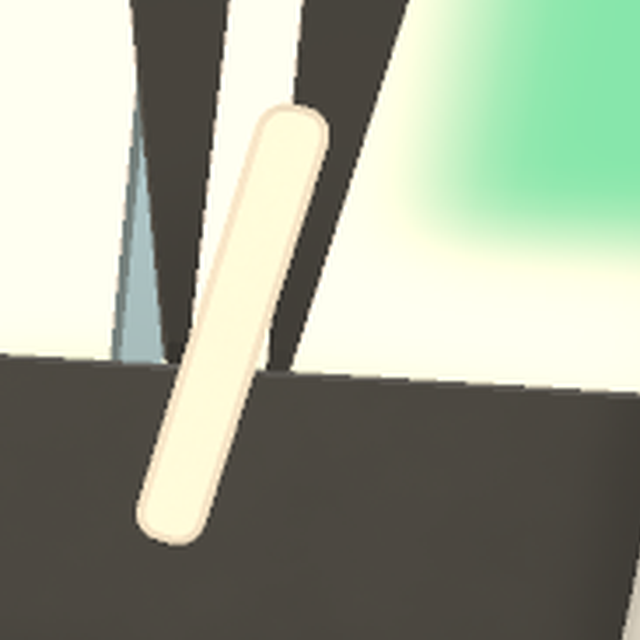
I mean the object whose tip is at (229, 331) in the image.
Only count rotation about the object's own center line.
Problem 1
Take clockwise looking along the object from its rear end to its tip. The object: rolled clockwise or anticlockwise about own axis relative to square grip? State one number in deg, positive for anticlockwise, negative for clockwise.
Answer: 11
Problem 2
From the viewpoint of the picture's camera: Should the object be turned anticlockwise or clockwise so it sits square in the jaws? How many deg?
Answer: Anticlockwise, 11°
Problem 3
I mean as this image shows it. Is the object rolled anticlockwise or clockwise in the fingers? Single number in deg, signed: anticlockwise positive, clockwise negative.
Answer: -11
